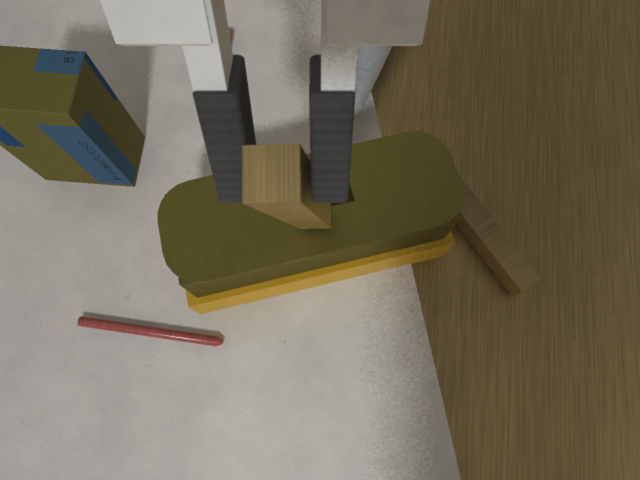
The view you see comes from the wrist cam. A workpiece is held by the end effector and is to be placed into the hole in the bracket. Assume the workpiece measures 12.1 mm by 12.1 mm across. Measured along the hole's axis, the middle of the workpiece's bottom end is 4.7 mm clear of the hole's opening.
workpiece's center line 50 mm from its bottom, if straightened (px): [314, 155]

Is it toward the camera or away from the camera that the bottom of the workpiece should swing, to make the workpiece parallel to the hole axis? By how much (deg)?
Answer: toward, 15°

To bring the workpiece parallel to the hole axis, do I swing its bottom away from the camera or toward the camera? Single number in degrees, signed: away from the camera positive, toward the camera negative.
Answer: -15
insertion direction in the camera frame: [0.00, 0.29, 0.96]

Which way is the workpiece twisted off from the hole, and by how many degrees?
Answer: Clockwise, 14°

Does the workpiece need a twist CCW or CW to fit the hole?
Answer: It needs a 14° twist CCW.
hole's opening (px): [334, 189]
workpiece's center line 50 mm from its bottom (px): [298, 197]
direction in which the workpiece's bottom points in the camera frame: [0.09, 0.03, 1.00]
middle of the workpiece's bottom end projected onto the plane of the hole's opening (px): [315, 217]

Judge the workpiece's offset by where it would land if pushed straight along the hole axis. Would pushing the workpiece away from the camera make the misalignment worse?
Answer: No
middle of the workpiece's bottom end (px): [315, 213]
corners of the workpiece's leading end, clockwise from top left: [300, 198], [330, 197], [331, 228], [300, 228]
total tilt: 16°
